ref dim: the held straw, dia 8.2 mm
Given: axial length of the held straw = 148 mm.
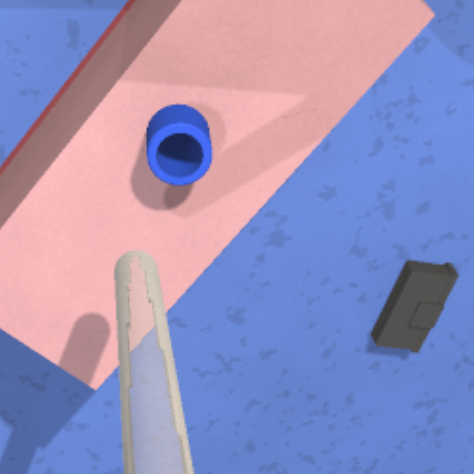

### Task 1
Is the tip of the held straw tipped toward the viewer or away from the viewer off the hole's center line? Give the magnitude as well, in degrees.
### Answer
11 deg away

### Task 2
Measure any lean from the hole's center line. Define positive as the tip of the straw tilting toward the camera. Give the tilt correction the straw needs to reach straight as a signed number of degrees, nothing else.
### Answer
11

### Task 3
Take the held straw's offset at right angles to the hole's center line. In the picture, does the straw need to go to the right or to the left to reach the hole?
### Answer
It needs to go to the right.

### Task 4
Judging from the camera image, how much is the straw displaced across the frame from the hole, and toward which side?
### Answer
9 mm toward the left

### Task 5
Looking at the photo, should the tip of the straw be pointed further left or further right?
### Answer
It should be pointed further right.

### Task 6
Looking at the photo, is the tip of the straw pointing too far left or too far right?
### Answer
It's pointing too far left.

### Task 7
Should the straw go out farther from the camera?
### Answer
No

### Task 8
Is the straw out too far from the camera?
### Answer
Yes
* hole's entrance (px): (179, 155)
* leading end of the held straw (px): (136, 271)
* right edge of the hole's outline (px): (203, 154)
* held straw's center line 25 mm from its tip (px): (140, 310)
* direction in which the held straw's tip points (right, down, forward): [-0.07, -0.37, 0.93]
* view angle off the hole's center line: 21 deg
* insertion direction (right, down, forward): [-0.04, -0.54, 0.84]
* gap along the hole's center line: 21 mm
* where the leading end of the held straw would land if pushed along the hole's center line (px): (135, 224)
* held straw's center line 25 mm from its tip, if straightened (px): (136, 337)
